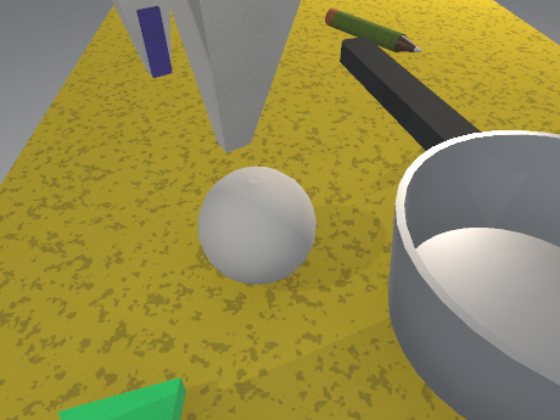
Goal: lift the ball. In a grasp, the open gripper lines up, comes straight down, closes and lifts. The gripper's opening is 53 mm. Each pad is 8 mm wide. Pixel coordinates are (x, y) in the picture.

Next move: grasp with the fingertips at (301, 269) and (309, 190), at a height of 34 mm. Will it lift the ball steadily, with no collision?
No
